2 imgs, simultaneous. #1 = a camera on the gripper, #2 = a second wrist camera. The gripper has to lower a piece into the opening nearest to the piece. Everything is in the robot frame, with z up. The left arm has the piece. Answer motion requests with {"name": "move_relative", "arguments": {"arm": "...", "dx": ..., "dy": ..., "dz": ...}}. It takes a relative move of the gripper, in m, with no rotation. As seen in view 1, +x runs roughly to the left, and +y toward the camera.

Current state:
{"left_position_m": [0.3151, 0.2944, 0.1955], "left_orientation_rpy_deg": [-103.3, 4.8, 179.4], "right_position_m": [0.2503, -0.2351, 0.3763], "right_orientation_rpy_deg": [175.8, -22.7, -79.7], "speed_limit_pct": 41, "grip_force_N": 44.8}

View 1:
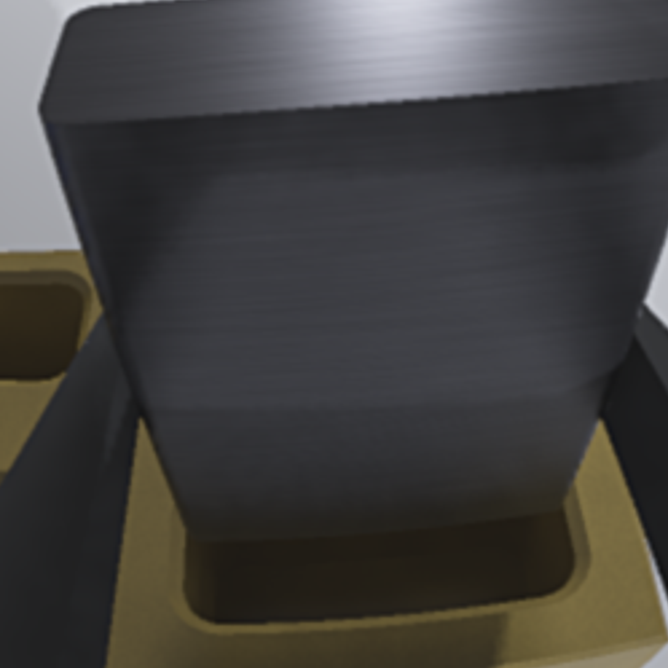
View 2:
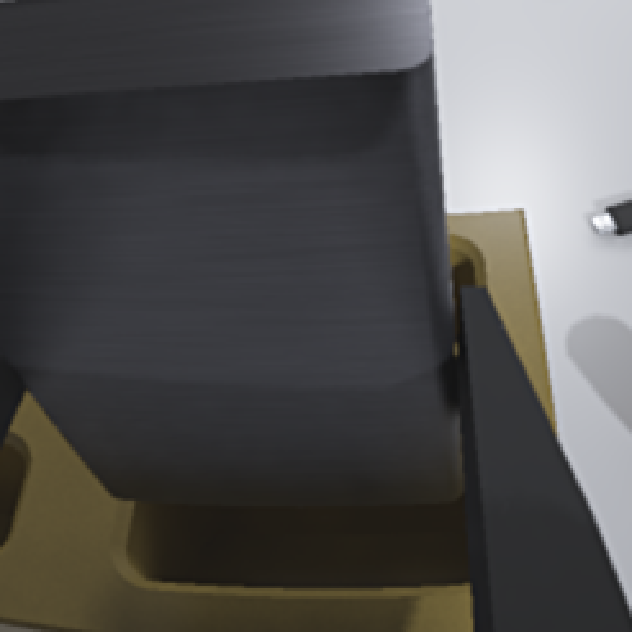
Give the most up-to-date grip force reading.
44.8 N
